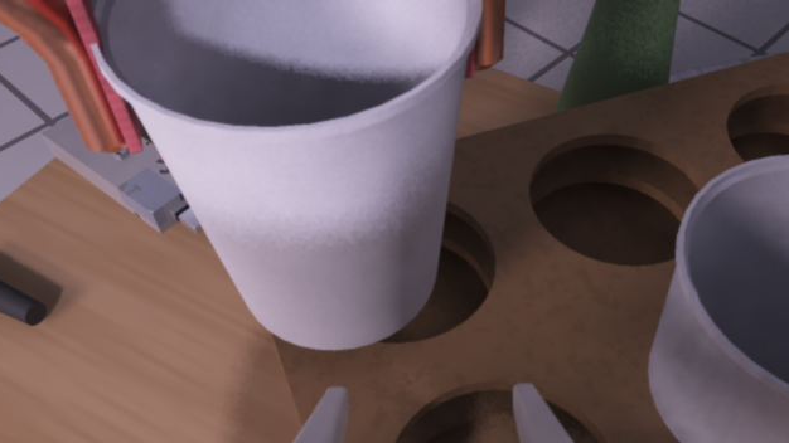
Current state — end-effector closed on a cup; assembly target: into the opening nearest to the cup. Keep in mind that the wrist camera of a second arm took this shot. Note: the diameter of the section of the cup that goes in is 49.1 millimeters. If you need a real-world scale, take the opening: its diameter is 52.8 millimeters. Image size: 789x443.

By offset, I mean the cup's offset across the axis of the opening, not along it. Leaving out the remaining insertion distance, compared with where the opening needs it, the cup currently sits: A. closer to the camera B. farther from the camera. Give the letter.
A

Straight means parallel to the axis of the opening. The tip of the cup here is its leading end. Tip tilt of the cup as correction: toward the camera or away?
As correction, the tip should be tilted 1.9° toward the camera.

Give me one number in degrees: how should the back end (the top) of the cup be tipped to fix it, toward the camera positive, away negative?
-1.9°

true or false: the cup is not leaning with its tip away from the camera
false

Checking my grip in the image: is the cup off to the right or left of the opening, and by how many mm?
Left, 15 mm

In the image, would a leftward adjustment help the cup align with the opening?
No
